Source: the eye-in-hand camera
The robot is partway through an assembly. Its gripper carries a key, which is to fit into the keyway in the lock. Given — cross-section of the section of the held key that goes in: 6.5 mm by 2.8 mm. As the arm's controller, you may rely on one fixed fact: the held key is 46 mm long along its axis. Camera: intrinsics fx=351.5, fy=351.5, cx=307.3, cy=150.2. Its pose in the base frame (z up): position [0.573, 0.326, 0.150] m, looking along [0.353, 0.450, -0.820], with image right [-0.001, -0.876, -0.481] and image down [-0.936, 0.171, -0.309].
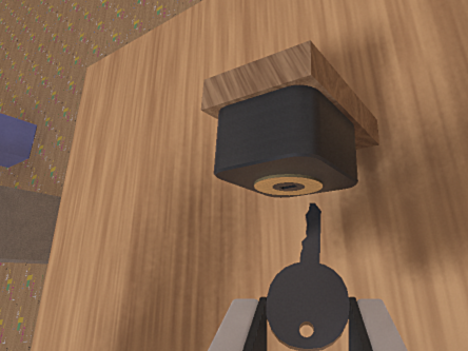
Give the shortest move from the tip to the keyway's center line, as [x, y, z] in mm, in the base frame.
[-0.2, 10.2, -0.3]
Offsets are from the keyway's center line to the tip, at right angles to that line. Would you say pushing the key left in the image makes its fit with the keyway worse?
No
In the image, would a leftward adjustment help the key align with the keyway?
Yes
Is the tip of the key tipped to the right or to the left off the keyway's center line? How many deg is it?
4.0° right
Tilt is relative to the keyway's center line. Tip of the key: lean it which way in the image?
Left
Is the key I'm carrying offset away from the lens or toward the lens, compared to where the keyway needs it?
It's offset toward the lens.
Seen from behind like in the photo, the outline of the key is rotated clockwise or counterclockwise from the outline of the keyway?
clockwise
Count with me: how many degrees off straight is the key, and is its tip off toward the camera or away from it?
19.0 degrees, away from the camera.
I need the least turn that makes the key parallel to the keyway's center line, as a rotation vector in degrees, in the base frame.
[0, -18, -6]
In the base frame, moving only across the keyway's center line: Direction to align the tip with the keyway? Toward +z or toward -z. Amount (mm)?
0 mm
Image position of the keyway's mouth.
(288, 186)
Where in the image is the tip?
(312, 205)
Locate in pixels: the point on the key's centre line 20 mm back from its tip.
(309, 258)
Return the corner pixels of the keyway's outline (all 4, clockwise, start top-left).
(278, 187), (294, 184), (298, 186), (283, 189)
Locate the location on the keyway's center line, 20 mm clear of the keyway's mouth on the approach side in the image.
(288, 240)
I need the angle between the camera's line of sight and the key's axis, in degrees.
58.6
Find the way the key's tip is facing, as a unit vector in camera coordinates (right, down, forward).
[0.05, -0.76, 0.64]
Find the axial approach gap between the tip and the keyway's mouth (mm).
8
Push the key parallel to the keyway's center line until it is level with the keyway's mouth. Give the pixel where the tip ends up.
(311, 182)
